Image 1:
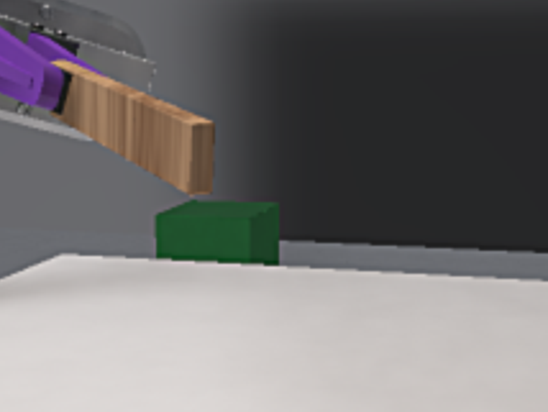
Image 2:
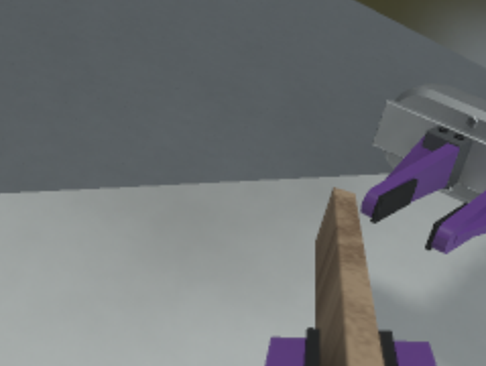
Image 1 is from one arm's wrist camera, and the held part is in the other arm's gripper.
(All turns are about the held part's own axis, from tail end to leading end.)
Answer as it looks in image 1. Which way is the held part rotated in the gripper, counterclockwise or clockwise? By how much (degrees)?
16.2° counterclockwise
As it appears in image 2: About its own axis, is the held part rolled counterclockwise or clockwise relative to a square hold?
clockwise
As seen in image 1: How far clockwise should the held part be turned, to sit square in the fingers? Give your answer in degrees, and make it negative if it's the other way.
16.2
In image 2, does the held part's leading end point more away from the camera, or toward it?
away
